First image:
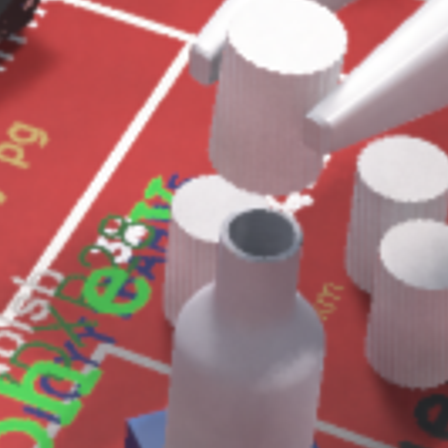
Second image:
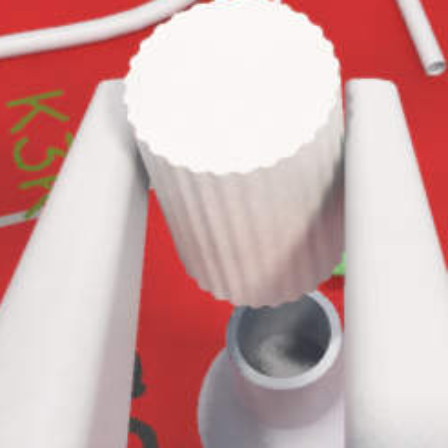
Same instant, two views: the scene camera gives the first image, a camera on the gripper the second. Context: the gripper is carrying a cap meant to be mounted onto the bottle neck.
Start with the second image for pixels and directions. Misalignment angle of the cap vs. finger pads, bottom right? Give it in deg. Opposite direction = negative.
2
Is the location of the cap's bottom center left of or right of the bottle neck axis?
left
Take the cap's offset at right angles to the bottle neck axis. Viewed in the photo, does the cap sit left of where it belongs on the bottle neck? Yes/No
Yes
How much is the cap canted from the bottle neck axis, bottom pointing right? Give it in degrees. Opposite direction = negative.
3
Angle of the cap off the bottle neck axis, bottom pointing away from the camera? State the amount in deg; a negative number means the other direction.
1
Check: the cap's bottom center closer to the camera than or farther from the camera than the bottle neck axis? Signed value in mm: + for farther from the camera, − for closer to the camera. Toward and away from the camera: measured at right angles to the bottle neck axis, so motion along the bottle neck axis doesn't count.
4.1
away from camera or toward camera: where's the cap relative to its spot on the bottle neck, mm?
away from camera, 4.1 mm
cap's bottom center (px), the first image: (265, 156)
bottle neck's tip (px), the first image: (261, 232)
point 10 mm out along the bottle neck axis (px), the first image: (265, 196)
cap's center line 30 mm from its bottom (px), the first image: (285, 40)
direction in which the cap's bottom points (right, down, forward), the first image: [-0.10, 0.79, 0.61]
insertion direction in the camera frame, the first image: [-0.05, 0.80, 0.60]
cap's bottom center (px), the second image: (263, 226)
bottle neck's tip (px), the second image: (283, 332)
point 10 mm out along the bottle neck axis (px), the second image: (280, 302)
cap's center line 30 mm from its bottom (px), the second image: (234, 91)
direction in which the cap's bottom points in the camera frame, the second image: [0.04, 0.56, 0.83]
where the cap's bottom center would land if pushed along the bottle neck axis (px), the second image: (273, 308)
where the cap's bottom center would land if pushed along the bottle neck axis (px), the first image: (255, 246)
